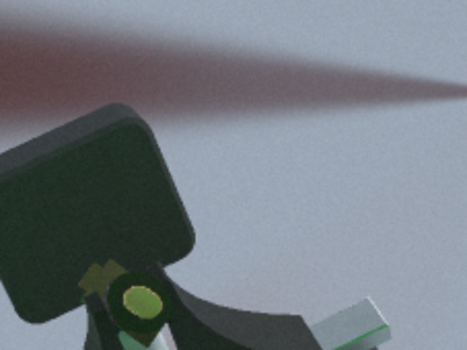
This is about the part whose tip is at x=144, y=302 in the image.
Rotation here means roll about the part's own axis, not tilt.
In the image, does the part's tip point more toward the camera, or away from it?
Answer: Toward
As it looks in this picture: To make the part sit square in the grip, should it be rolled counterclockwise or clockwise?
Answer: Clockwise
